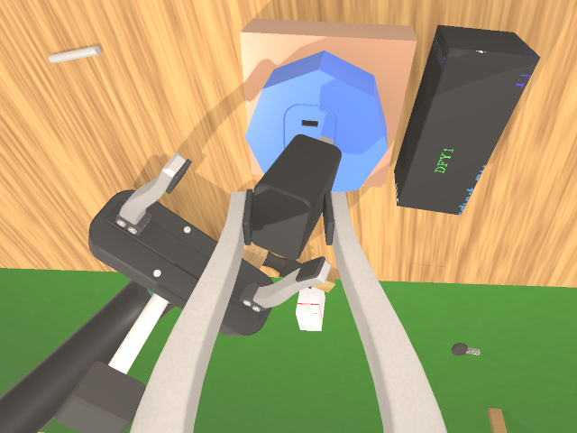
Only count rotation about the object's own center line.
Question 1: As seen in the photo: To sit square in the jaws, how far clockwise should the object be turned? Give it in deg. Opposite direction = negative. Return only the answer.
-9
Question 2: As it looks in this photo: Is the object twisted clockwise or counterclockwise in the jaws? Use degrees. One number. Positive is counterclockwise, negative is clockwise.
-9
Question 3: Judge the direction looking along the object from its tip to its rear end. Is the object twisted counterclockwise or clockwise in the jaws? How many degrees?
Counterclockwise, 9°
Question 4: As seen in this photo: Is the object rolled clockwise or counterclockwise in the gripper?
Clockwise
